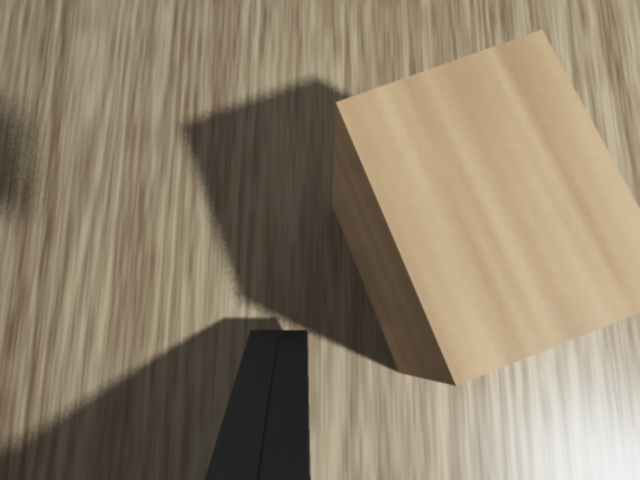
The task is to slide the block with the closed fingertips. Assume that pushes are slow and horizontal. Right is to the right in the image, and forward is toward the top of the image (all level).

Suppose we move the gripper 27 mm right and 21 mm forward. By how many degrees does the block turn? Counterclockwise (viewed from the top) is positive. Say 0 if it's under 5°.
-11

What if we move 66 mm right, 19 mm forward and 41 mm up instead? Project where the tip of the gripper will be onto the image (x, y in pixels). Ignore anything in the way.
[634, 220]

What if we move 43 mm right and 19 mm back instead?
[459, 419]

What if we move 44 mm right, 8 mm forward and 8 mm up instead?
[463, 302]

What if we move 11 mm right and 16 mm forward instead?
[323, 272]
